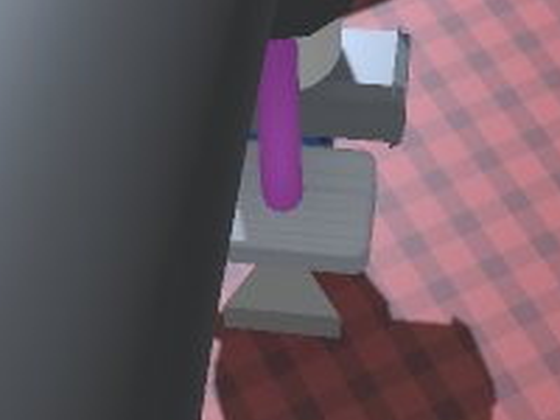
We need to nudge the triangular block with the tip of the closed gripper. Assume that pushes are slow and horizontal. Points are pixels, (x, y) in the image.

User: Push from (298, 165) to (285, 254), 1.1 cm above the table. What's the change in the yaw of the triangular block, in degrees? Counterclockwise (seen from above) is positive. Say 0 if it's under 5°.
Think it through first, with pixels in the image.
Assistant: In the image, it goes mostly down.
The center of mass is at (282, 295).
The push's line passes through the center of mass.
Pushing down, through the center of mass, slides it with almost no turn.
Answer: 0
